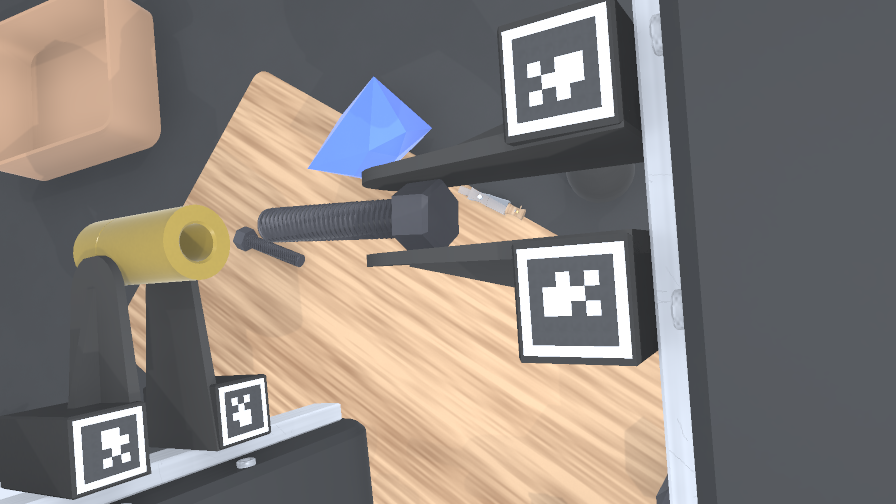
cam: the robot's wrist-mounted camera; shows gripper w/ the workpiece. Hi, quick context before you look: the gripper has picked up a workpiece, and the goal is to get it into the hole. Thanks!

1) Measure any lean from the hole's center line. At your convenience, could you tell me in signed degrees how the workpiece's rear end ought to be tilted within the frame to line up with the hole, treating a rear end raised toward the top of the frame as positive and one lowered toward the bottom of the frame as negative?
+3.2°
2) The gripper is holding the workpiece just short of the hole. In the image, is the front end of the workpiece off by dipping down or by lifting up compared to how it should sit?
up
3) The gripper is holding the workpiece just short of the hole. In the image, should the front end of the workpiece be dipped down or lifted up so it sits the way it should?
down
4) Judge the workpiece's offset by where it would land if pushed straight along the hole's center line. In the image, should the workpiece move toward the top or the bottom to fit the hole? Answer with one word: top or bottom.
bottom
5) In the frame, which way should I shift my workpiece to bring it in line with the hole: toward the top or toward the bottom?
bottom
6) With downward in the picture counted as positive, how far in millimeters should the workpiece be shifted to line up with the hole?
+1.7 mm
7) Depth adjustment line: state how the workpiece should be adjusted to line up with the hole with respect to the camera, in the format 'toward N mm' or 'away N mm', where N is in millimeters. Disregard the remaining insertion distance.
toward 3.0 mm
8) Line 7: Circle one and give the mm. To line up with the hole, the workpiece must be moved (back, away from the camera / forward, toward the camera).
Forward, toward the camera, 3.0 mm
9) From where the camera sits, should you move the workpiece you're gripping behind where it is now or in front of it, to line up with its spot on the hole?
In front
